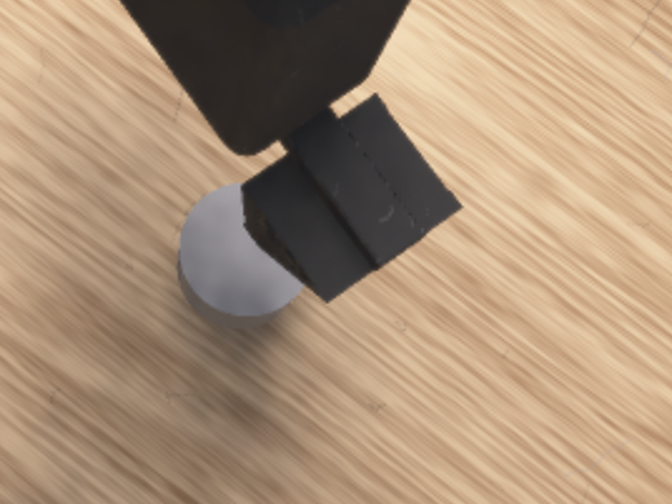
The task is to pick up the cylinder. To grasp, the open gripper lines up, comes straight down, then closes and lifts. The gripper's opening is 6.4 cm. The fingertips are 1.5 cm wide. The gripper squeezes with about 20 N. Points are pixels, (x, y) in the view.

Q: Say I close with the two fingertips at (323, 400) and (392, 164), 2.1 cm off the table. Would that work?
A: No.
